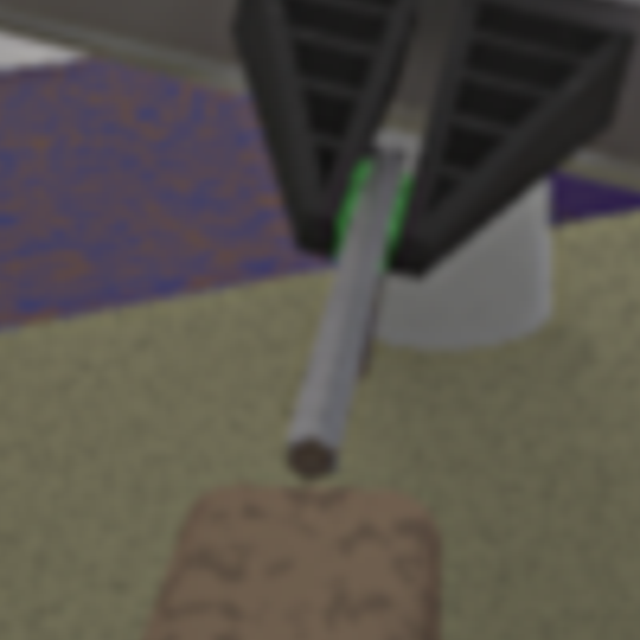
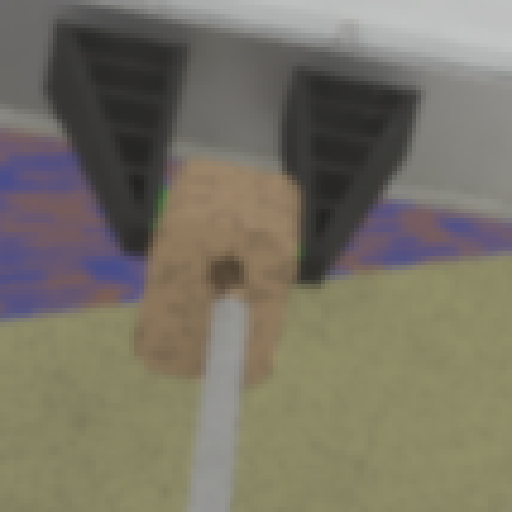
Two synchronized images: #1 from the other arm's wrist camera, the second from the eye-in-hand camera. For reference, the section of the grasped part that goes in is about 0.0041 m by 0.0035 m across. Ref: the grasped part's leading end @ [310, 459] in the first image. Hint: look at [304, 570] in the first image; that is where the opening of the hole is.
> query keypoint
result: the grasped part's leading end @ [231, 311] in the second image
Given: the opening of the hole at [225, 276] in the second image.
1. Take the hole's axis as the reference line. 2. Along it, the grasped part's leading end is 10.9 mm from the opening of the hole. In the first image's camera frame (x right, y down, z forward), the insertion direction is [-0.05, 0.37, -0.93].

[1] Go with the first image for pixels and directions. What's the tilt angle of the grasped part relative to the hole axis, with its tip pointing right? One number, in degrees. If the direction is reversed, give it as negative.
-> 0

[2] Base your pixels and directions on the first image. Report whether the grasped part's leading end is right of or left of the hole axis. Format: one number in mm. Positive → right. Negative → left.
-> -1.4

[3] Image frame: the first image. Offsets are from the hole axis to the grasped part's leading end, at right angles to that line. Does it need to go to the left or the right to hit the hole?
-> right

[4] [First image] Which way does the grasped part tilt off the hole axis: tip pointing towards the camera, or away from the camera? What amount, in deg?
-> Towards, 8 degrees

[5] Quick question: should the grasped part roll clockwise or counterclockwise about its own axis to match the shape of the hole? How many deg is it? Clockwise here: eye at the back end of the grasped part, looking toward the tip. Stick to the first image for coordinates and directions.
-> Unclear from this view: probably between 25 degrees clockwise and 3 degrees counterclockwise. A closer look or another angle would help.
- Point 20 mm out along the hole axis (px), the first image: [346, 400]
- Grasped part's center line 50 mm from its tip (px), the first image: [372, 220]
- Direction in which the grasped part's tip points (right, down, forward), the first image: [-0.01, 0.25, -0.97]
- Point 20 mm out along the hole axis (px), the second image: [210, 357]
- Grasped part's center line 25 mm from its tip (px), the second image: [214, 465]
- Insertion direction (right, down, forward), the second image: [-0.02, -0.27, 0.96]
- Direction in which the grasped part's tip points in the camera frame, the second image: [-0.03, -0.40, 0.92]
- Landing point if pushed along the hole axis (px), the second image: [238, 270]
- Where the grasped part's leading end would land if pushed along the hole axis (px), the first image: [284, 556]
